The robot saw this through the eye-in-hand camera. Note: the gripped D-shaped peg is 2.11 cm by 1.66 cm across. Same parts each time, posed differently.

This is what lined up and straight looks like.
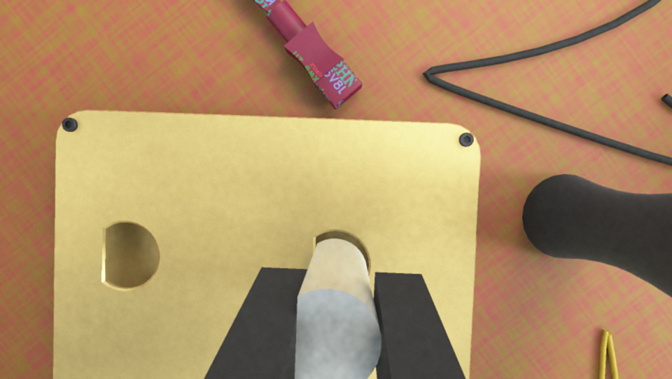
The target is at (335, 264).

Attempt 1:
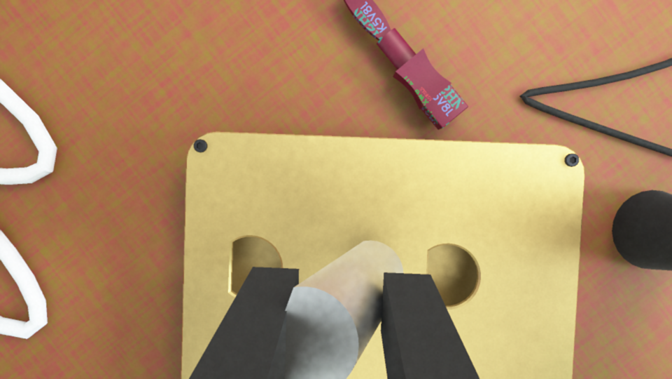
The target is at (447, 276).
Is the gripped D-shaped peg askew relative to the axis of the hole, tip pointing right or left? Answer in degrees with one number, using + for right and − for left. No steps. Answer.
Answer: 14

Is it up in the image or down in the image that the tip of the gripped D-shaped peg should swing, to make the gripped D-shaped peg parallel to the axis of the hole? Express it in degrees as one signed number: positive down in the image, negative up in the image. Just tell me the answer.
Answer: 0

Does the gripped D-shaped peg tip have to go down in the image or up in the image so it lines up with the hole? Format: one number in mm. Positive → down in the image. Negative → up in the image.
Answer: 6

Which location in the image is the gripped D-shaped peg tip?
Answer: (371, 272)

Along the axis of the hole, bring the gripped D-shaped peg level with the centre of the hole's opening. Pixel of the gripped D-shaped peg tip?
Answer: (367, 259)

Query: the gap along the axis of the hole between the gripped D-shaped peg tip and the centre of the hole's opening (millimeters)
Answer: 23 mm

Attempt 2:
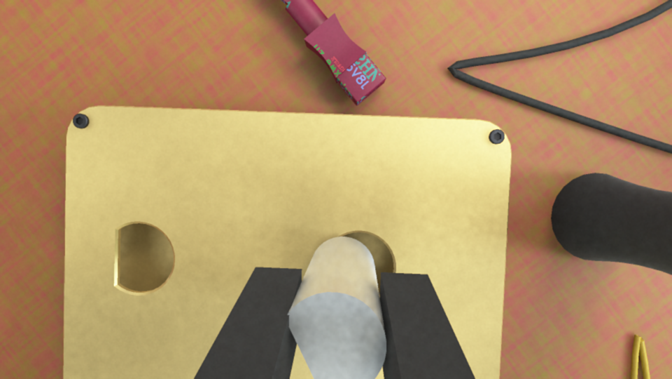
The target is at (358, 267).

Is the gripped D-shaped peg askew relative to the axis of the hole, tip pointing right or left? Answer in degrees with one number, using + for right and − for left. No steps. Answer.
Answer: 1

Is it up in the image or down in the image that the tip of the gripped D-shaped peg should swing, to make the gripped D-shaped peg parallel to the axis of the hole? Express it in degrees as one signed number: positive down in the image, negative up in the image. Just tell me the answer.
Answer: 1

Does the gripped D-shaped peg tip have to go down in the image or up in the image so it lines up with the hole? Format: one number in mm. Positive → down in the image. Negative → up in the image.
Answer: 0

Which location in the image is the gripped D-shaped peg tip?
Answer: (342, 268)

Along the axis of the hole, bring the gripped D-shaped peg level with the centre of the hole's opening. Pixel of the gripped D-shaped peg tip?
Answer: (342, 267)

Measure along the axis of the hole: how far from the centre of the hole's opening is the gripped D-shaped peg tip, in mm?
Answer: Unclear from nearly end-on: roughly 0 to 10 mm. A look from the side would settle it.

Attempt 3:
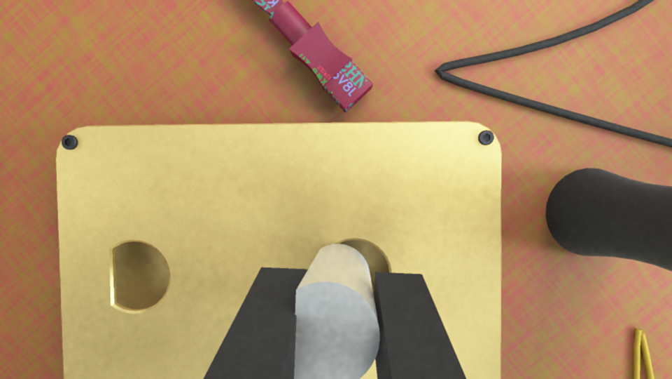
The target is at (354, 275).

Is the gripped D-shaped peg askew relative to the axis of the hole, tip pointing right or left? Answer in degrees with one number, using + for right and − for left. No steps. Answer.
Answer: 1

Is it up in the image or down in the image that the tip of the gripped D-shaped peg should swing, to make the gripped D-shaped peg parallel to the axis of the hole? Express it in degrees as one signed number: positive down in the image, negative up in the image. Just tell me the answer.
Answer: -3

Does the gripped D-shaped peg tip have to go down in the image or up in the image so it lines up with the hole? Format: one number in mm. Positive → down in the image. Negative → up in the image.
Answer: 0

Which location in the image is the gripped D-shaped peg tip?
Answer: (337, 276)

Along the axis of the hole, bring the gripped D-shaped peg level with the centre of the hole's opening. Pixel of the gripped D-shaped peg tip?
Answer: (337, 274)

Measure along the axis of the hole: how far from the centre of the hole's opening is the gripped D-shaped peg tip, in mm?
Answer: Unclear from nearly end-on: roughly 0 to 9 mm. A look from the side would settle it.

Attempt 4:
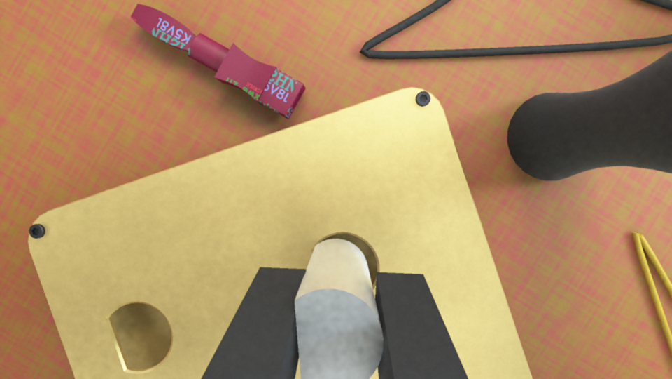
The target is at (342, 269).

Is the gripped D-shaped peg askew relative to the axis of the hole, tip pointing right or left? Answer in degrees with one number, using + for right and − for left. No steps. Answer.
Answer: 0

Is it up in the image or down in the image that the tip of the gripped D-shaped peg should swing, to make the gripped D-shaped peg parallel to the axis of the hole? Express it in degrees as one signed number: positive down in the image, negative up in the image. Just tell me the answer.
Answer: 1

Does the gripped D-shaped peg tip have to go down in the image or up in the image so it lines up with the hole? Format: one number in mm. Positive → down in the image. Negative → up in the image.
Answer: 0

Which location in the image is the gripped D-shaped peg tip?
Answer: (335, 270)

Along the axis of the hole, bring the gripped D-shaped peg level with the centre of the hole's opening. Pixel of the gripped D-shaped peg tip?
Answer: (335, 268)

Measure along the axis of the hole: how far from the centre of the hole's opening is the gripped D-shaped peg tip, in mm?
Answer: Unclear from nearly end-on: roughly 0 to 11 mm. A look from the side would settle it.

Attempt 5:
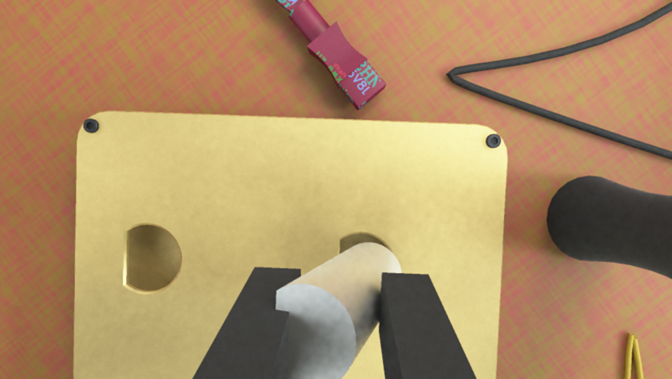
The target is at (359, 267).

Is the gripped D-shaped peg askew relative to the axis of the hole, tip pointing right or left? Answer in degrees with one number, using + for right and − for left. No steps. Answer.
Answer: 14

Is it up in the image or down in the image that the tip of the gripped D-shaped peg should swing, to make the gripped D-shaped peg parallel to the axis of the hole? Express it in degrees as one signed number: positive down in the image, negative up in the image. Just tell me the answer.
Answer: -1

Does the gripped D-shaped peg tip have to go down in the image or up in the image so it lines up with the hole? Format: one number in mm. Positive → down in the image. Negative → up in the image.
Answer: -1

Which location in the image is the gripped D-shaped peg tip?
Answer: (369, 274)

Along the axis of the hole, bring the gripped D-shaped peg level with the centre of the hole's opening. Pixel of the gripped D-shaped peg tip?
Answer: (368, 269)

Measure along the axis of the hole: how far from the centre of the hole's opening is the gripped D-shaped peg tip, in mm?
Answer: Unclear from nearly end-on: roughly 0 to 16 mm. A look from the side would settle it.

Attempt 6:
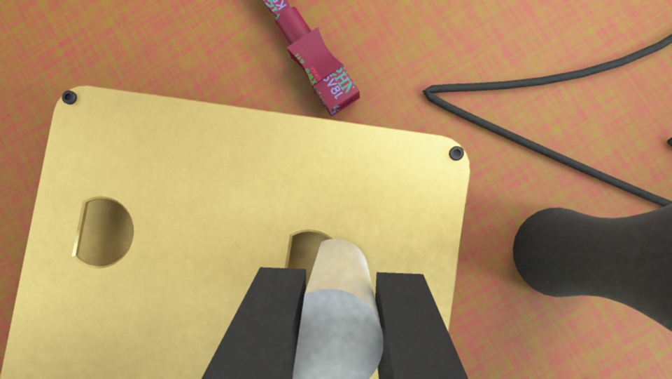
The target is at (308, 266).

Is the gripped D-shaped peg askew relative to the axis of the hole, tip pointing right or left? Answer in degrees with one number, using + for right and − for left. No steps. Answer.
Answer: -3

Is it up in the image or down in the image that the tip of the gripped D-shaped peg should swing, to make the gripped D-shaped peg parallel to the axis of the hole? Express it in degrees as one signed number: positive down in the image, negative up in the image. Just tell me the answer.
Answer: 7

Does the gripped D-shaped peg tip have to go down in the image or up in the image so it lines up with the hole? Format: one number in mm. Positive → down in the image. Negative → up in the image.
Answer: -1

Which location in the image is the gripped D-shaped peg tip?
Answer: (335, 270)

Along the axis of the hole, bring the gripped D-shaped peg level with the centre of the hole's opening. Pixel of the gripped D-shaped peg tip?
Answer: (336, 270)

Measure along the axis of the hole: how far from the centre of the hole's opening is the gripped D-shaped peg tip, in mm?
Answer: Unclear from nearly end-on: roughly 0 to 10 mm. A look from the side would settle it.

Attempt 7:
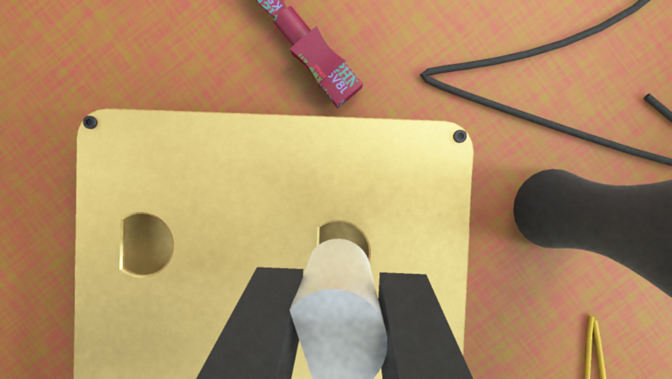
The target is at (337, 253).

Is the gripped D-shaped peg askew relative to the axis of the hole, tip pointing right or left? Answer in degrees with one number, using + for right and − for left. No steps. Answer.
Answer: 0

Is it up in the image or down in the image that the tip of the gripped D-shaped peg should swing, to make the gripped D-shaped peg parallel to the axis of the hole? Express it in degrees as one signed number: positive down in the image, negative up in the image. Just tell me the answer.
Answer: 0

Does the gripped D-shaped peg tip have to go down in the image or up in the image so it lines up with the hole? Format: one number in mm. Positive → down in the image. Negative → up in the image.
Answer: -2

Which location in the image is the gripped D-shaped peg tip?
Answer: (338, 270)

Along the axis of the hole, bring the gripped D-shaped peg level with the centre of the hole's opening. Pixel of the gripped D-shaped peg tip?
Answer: (338, 258)

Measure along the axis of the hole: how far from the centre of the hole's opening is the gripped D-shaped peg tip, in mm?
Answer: Unclear from nearly end-on: roughly 11 to 30 mm. A look from the side would settle it.
